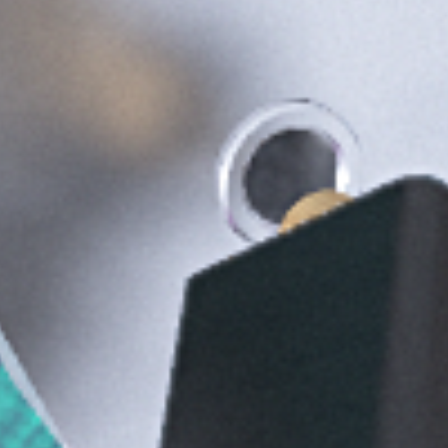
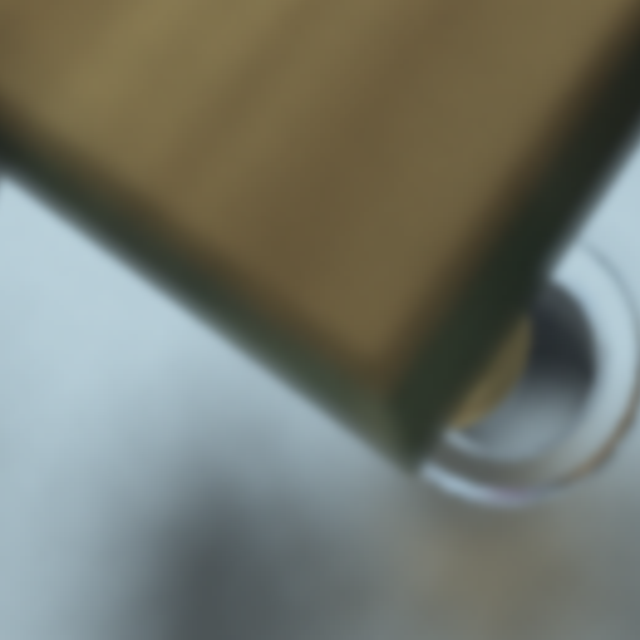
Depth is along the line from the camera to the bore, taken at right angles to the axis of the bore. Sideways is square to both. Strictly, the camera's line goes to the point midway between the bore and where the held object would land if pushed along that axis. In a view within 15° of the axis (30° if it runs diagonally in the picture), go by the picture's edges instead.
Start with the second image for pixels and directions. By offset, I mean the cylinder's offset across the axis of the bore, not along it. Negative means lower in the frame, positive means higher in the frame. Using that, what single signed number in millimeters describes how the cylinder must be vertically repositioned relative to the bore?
+2 mm
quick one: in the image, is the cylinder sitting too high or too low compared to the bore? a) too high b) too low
b
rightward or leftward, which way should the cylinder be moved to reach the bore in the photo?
rightward
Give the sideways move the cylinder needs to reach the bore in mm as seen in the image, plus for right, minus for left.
+2 mm
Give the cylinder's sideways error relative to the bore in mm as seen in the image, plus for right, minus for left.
-2 mm
